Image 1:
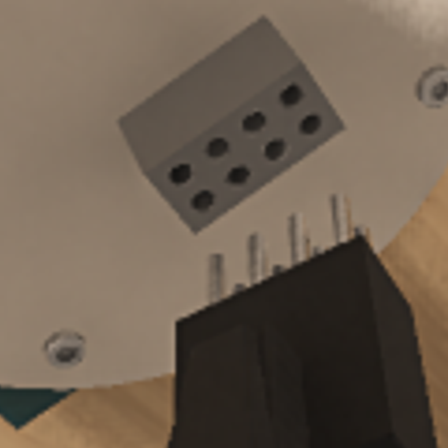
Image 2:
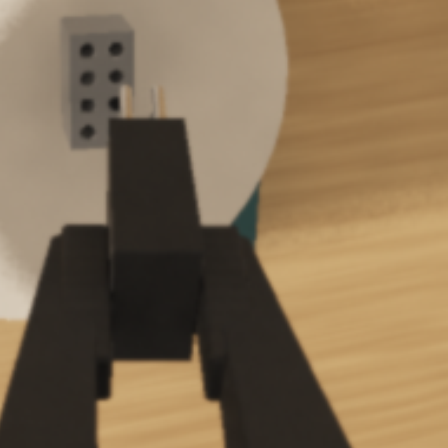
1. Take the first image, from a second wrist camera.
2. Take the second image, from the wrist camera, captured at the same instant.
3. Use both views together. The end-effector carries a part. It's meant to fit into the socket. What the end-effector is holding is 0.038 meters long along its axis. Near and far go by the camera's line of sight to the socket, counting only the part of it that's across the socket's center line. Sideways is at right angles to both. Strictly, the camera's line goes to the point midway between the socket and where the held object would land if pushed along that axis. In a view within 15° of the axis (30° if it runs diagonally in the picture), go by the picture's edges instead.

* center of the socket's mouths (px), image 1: [247, 150]
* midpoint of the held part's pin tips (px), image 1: [288, 246]
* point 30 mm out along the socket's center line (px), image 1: [351, 314]
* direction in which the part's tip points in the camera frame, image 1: [0.01, -0.58, 0.82]
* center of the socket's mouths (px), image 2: [102, 91]
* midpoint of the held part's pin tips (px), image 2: [139, 128]
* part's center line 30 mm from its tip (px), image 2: [150, 263]
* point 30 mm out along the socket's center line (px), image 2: [139, 161]
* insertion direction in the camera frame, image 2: [-0.15, -0.33, 0.93]
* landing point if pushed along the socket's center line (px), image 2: [124, 101]
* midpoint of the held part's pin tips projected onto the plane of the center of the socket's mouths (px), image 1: [248, 182]
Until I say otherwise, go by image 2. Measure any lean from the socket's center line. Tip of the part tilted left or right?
Right
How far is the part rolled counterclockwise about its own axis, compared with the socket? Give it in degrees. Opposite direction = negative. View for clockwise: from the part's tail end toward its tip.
0
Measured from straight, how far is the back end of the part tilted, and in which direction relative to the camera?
10°, away from the camera
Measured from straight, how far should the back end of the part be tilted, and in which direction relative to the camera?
10°, toward the camera
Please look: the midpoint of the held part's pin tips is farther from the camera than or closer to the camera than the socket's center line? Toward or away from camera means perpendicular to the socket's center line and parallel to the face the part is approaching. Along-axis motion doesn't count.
farther
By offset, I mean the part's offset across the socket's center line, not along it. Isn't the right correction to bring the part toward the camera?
Yes
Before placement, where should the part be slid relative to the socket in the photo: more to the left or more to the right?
It should be slid more to the left.
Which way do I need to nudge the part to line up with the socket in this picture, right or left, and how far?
Left, 2.5 mm
